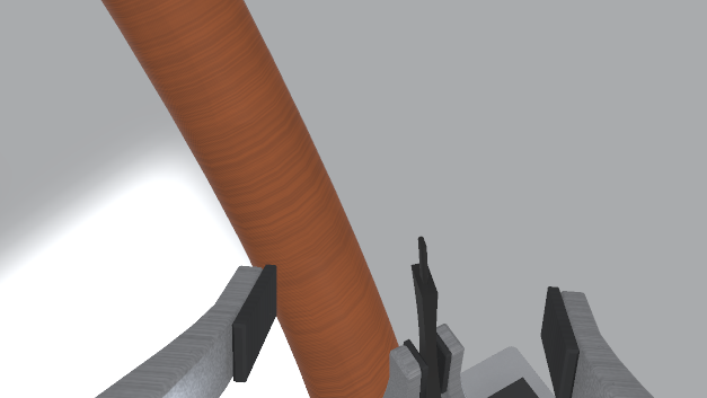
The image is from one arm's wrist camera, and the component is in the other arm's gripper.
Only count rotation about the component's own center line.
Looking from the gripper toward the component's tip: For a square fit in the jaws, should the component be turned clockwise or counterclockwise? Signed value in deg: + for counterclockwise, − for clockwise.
-18
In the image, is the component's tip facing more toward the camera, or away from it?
toward
